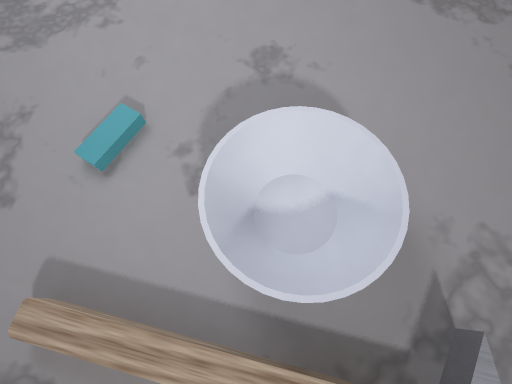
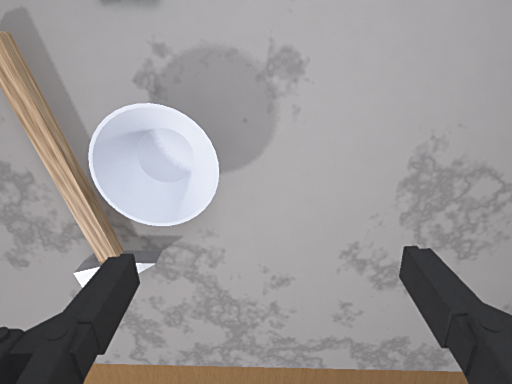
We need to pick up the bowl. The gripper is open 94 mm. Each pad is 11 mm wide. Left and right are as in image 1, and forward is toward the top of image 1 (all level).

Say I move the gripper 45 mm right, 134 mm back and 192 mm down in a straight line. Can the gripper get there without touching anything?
Yes
